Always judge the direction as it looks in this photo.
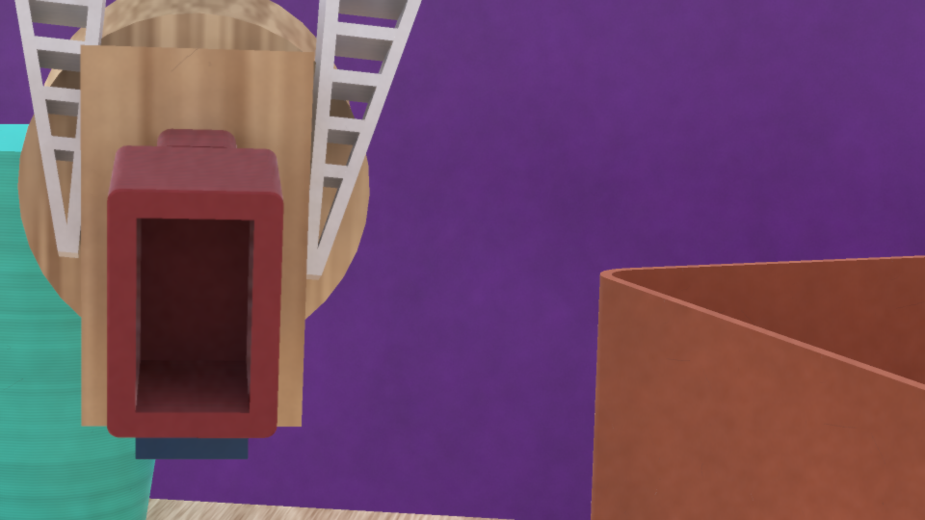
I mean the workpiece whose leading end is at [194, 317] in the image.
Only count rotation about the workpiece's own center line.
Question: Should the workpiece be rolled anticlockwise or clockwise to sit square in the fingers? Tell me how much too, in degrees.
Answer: 5° clockwise

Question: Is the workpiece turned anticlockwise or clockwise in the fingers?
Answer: anticlockwise
